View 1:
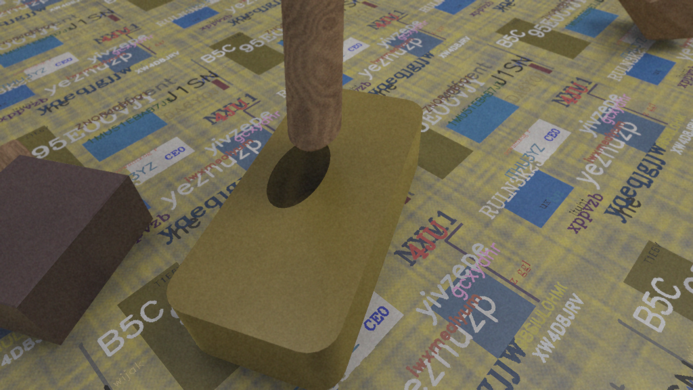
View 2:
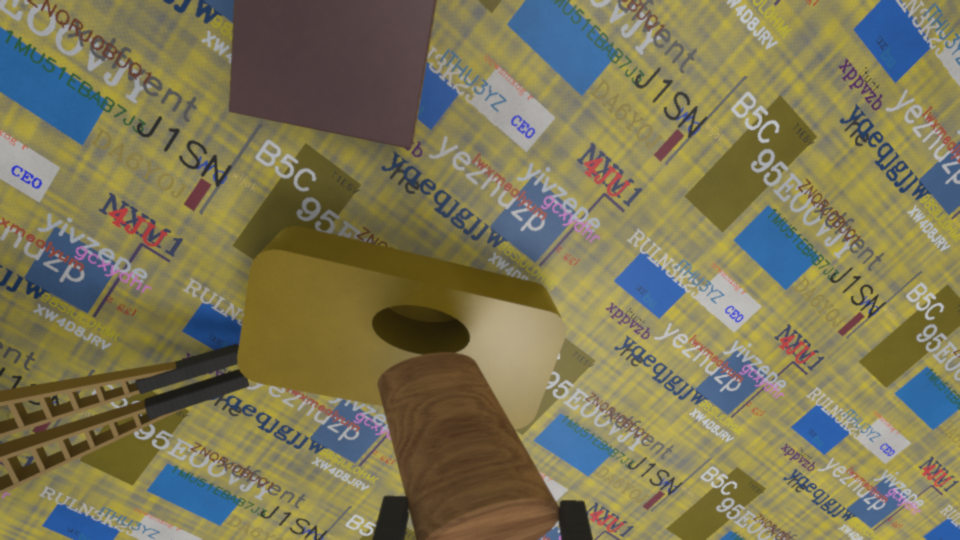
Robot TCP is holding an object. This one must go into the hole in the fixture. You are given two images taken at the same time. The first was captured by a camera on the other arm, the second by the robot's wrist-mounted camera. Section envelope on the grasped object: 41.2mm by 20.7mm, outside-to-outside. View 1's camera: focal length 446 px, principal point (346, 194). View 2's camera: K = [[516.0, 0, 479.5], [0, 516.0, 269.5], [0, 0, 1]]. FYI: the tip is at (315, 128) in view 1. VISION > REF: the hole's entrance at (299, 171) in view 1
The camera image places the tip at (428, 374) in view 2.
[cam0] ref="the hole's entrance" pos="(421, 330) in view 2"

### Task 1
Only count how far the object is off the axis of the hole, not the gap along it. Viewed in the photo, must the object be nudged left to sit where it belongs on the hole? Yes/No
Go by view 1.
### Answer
Yes
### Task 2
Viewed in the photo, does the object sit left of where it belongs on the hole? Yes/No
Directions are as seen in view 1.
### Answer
No
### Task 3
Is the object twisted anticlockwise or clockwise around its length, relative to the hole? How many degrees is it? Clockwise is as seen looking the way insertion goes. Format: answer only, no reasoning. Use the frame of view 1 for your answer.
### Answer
anticlockwise, 15°
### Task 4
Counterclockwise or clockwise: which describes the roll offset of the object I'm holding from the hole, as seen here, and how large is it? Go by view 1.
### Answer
Counterclockwise, 15°.
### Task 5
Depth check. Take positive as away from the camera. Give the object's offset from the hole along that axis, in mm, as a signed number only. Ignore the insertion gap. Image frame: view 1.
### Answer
+0.9
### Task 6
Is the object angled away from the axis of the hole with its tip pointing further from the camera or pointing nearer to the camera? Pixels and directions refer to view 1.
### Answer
nearer
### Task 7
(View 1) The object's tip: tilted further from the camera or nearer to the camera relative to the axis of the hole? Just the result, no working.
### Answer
nearer
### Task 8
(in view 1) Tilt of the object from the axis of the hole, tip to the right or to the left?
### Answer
left
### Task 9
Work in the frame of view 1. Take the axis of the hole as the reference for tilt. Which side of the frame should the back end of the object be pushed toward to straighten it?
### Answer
Left
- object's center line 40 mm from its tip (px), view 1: (313, 23)
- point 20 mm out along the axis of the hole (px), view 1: (293, 135)
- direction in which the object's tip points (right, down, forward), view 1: [-0.03, 0.83, 0.56]
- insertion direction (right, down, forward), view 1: [0.04, 0.67, 0.74]
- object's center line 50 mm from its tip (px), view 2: (464, 461)
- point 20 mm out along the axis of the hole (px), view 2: (420, 354)
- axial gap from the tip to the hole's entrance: 21.5 mm
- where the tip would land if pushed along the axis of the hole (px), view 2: (428, 347)
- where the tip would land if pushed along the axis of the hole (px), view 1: (319, 166)
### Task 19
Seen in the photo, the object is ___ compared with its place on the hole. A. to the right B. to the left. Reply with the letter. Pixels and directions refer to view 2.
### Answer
A
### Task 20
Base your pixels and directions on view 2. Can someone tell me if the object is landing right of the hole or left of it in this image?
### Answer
It's landing right of it.
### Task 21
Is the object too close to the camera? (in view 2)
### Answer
No.
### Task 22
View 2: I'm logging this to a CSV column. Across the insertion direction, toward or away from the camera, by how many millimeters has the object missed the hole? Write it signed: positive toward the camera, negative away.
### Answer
-8.3
